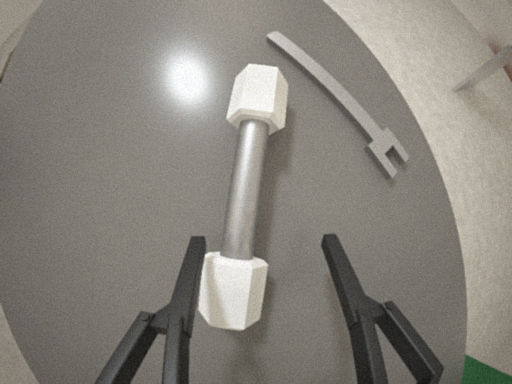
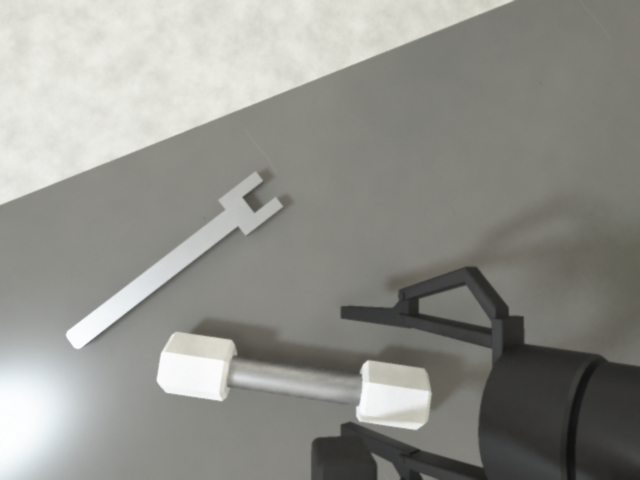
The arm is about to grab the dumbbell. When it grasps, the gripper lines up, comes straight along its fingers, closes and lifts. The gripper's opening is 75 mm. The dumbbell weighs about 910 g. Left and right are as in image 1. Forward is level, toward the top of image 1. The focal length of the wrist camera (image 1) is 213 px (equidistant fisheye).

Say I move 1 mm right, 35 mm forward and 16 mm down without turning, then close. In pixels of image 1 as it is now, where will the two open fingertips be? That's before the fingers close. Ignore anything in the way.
(212, 190) and (315, 190)

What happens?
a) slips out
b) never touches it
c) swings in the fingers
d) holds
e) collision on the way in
d

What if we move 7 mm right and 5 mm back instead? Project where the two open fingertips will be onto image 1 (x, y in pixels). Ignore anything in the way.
(216, 249) and (331, 246)

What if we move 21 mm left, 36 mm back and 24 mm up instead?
(164, 305) and (299, 307)

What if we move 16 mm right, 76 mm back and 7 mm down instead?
(233, 341) and (333, 333)

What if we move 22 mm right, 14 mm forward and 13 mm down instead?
(241, 221) and (343, 218)

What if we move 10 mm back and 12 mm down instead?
(209, 255) and (316, 252)

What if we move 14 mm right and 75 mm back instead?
(230, 346) and (335, 337)
